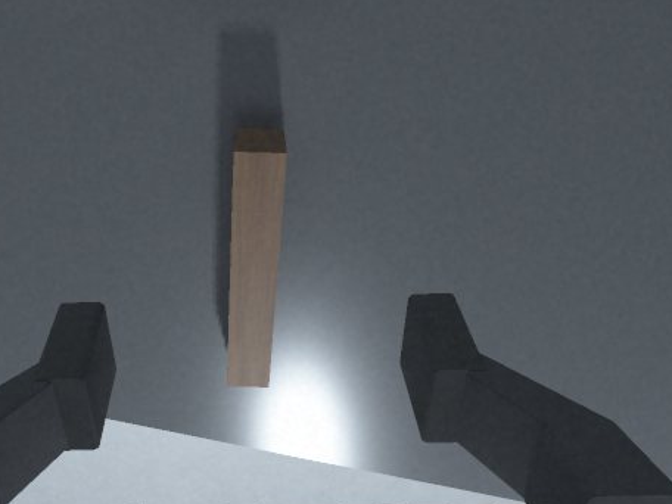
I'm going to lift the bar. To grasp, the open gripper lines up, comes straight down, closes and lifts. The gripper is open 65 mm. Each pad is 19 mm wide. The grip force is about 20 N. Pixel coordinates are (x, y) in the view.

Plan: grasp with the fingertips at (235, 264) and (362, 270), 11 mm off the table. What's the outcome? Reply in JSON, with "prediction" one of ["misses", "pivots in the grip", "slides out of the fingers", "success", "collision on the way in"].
{"prediction": "collision on the way in"}
